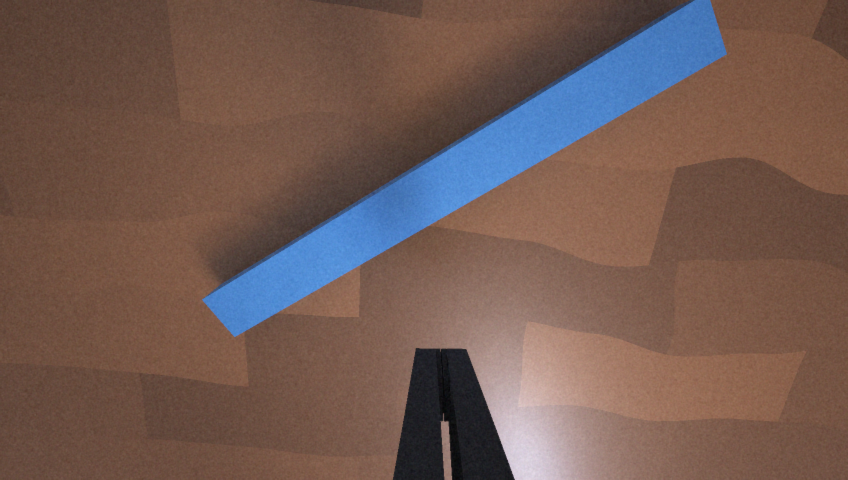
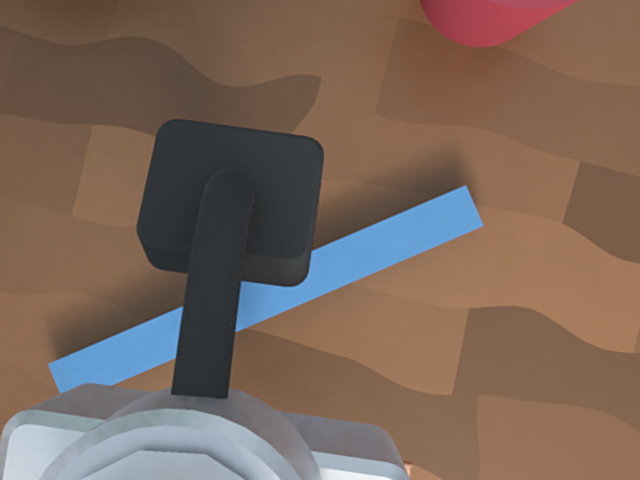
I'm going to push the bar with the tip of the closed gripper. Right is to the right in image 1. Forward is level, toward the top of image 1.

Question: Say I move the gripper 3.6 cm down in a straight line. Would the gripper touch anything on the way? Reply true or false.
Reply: false
